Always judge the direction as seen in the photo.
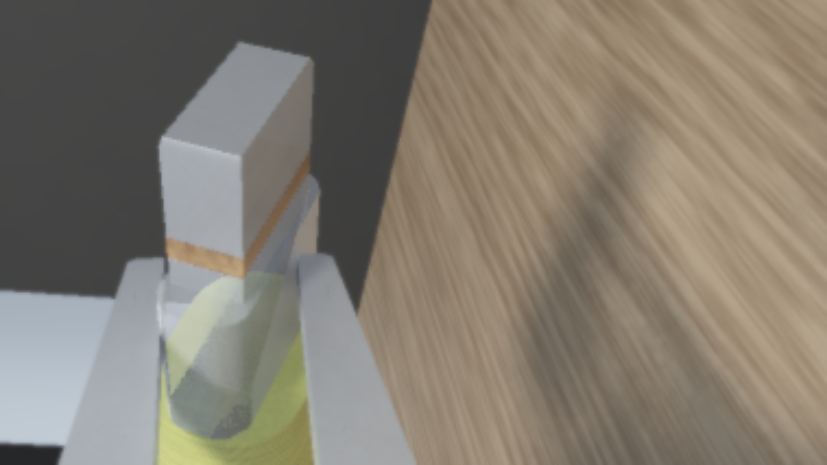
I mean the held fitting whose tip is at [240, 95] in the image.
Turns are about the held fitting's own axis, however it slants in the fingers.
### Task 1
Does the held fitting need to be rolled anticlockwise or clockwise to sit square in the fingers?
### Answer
anticlockwise

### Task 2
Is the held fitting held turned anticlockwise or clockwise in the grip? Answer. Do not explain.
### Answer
clockwise
